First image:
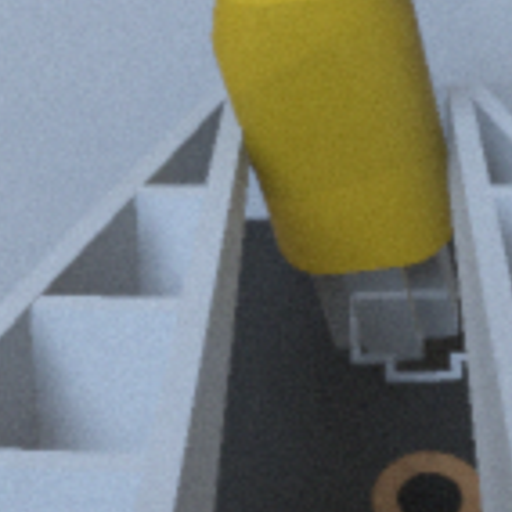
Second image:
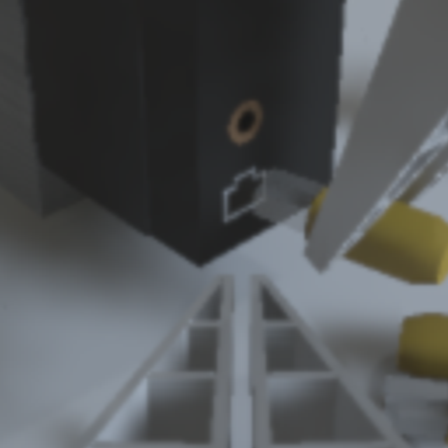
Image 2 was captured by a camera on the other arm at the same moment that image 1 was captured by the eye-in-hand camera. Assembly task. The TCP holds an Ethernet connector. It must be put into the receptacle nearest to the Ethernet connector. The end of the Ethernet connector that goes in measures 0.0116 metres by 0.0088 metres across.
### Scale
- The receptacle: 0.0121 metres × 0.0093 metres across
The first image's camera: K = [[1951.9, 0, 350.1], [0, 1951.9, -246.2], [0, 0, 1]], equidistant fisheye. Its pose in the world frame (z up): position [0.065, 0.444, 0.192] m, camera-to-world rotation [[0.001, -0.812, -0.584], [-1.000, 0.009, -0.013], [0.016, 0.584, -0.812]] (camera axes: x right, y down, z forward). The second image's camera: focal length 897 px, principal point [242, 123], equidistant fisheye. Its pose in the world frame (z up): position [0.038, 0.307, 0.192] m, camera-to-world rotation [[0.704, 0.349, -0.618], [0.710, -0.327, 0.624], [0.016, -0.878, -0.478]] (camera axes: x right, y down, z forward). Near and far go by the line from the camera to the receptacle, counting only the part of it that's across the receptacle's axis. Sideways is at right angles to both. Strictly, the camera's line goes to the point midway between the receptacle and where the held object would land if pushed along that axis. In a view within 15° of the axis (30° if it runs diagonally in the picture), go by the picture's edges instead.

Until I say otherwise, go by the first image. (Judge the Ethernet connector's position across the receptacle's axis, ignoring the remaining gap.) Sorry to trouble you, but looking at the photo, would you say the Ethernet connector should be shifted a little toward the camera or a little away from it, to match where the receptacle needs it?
away
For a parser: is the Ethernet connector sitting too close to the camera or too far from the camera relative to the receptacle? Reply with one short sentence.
It is too close to the camera.
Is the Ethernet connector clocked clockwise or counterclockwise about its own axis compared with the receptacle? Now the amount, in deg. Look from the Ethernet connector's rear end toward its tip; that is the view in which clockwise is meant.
clockwise, 0.9°
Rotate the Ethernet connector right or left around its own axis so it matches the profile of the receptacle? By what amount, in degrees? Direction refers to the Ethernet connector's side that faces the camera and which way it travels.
right, 0.9°
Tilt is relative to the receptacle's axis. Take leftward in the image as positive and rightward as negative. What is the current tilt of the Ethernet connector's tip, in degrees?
-10.8°
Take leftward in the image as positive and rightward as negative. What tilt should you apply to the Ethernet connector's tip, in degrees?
10.8°
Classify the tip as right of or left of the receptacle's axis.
left
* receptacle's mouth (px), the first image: [421, 326]
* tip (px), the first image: [397, 315]
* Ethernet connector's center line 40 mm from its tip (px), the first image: [312, 20]
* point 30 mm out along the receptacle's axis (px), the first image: [430, 116]
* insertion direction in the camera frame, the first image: [0.00, 0.81, 0.58]
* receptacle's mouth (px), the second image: [244, 196]
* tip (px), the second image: [267, 191]
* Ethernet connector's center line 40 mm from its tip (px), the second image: [420, 248]
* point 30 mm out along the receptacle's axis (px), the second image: [340, 249]
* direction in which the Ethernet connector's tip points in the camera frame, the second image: [-0.82, -0.28, 0.49]
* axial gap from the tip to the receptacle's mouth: 5.0 mm
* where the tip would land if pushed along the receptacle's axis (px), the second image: [252, 183]
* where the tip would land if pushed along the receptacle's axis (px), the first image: [396, 347]
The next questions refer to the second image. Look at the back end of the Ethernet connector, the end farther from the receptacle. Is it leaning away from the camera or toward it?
Away
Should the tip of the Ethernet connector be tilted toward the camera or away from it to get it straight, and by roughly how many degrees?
Away from the camera, 7.9°
